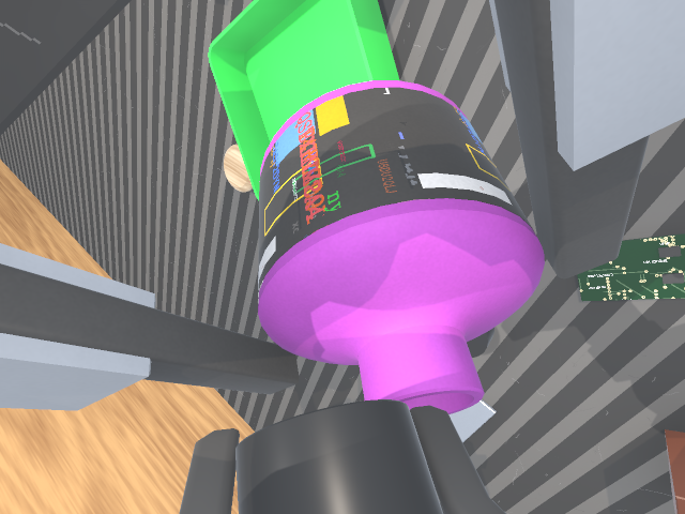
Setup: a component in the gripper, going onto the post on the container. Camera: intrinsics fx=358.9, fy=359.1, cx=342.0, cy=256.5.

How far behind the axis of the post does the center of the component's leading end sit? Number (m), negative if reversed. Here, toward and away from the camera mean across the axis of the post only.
-0.0183
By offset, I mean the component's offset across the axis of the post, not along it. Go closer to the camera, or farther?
Farther.
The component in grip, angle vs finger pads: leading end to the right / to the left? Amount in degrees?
Left, 6°
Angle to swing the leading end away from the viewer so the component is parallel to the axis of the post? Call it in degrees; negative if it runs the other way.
1
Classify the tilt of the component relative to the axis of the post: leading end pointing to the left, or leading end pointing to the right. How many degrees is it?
Left, 6°
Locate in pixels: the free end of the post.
x=425, y=408
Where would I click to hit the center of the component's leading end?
x=324, y=429
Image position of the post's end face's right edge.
x=481, y=399
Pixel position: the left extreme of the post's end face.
x=369, y=418
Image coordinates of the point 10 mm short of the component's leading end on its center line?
x=336, y=492
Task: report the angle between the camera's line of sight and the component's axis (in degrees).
79°
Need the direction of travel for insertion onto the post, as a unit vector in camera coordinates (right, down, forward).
[-0.13, -0.80, 0.59]
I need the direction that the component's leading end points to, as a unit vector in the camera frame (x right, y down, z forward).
[-0.23, -0.79, 0.57]
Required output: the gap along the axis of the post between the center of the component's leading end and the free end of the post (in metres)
0.0046 m
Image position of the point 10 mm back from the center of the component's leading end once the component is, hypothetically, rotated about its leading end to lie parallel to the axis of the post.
x=330, y=494
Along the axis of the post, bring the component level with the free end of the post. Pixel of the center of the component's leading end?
x=322, y=404
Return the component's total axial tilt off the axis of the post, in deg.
6°
